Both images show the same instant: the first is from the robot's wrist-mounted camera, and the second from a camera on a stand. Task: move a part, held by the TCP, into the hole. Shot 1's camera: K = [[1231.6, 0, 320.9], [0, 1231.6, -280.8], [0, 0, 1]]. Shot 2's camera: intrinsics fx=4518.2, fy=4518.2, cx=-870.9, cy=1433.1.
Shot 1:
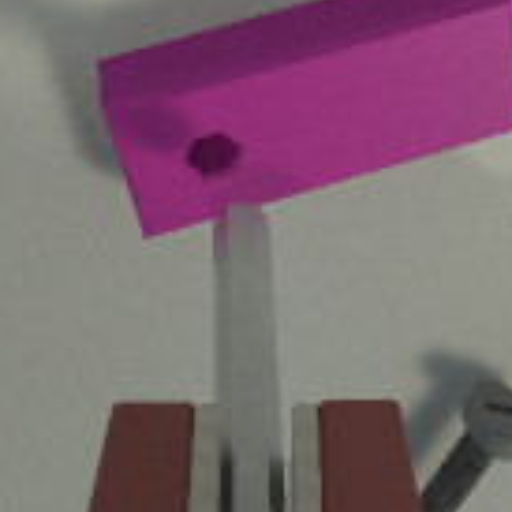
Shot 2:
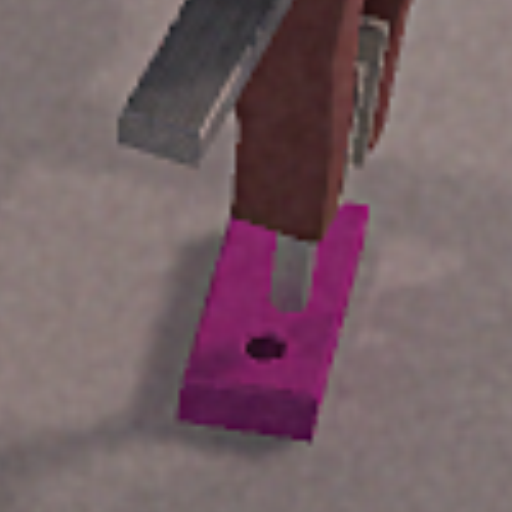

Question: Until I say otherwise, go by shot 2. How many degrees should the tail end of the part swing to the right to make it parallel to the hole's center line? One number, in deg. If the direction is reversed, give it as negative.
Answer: 1

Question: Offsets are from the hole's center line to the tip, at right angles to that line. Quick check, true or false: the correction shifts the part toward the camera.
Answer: True

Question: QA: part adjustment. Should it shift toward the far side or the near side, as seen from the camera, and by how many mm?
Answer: Near side, 1.5 mm

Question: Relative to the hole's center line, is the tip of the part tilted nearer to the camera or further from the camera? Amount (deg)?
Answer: Further, 7 deg

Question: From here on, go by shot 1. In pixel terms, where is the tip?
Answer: (241, 218)

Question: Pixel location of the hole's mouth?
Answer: (212, 157)

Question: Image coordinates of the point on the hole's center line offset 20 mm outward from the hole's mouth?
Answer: (239, 315)

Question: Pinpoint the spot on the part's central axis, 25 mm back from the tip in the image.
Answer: (248, 454)

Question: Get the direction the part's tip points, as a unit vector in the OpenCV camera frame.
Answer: [-0.08, -0.41, 0.91]

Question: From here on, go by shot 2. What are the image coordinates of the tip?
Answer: (288, 301)

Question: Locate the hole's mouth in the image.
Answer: (264, 345)

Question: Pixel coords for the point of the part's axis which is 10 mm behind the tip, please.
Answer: (295, 251)

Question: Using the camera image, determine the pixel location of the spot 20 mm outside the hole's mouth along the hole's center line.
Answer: (282, 232)

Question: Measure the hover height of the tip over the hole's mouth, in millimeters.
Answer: 6.9 mm

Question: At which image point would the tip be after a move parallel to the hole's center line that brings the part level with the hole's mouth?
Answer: (282, 340)

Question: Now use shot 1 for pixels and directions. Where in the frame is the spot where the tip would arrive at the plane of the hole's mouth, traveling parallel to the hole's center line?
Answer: (232, 169)
